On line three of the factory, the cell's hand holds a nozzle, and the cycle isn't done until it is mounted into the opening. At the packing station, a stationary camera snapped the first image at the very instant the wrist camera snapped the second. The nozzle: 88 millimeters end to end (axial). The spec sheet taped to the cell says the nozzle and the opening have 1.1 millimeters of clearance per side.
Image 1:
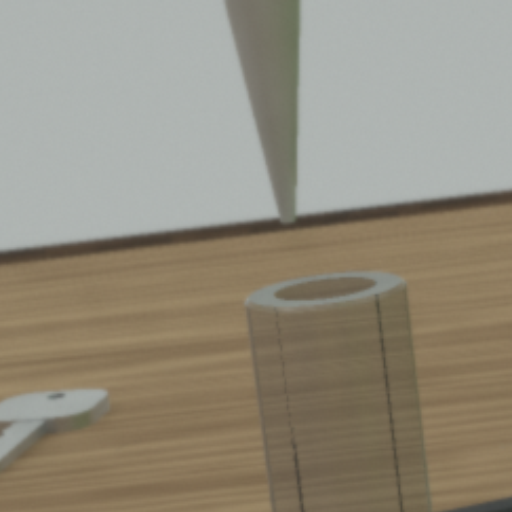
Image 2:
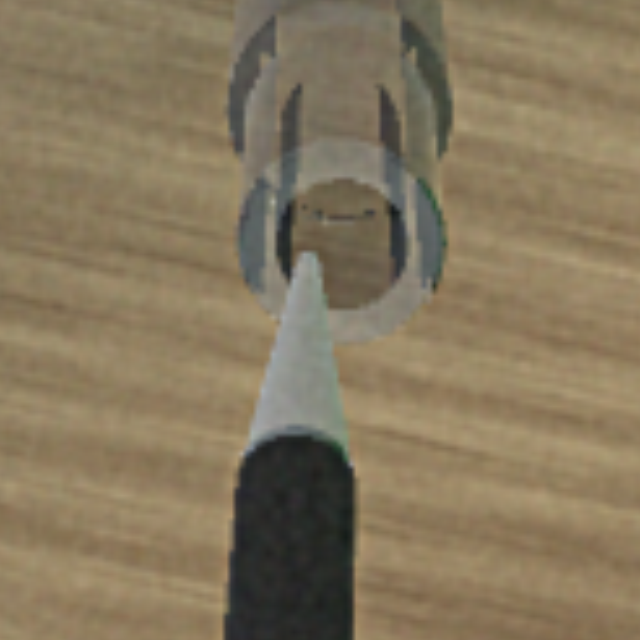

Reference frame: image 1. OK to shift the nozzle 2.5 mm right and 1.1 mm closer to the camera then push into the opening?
Not yet. Swing the nozzle's tail end 11 degrees farther from the camera, pivoting on its tip. Then make that move, and guide it straight in.
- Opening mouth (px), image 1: (324, 288)
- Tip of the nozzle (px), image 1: (288, 220)
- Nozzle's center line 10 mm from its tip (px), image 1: (275, 110)
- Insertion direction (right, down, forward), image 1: [0.12, 0.96, 0.27]
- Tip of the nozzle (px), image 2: (308, 260)
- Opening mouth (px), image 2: (341, 244)
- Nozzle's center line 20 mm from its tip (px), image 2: (297, 462)
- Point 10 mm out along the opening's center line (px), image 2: (342, 308)
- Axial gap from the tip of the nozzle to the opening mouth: 6.2 mm
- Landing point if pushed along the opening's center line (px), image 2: (308, 222)
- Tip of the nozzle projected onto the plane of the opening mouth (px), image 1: (296, 289)
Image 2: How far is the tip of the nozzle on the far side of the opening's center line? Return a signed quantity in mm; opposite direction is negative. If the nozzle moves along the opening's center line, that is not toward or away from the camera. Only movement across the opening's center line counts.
-1.5
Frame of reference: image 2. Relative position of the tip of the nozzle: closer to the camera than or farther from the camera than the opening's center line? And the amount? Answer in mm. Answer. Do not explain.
1.5 mm closer
